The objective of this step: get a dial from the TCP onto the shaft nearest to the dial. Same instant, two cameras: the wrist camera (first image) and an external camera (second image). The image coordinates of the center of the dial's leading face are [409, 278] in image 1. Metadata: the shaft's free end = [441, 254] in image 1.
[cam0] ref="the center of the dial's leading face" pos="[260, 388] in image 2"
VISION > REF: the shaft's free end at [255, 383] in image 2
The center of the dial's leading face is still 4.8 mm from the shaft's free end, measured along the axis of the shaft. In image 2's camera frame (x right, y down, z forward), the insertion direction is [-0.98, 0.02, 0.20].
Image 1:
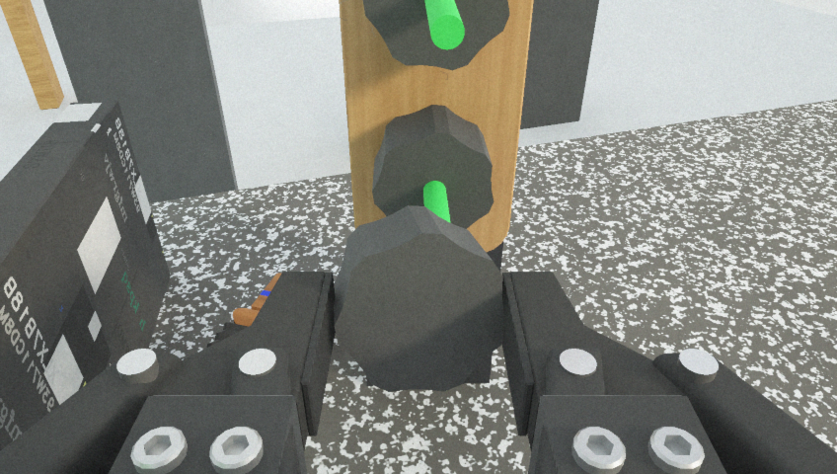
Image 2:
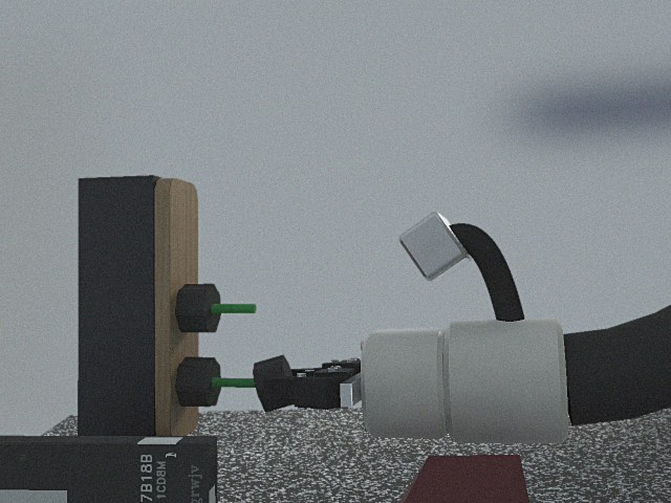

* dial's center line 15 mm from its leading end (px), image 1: [422, 314]
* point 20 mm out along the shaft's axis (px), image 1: [449, 327]
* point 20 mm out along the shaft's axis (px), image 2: [291, 383]
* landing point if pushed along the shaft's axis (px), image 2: [252, 388]
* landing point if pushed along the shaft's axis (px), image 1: [409, 263]
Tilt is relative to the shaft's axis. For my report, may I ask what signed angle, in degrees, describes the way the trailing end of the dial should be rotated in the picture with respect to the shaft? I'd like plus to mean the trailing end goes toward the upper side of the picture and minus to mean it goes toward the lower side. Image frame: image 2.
-17°
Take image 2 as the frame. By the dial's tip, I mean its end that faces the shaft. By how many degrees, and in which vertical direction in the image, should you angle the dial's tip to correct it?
17° up
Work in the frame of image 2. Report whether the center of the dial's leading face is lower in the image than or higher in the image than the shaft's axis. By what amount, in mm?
lower, 2.7 mm
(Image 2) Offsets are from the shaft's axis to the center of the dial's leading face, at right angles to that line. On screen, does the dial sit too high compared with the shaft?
No
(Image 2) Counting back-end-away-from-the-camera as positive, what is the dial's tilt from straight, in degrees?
5 degrees
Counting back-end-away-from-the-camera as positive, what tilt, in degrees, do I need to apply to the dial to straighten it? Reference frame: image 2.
-5 degrees
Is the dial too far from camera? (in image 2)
No
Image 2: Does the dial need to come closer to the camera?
No.
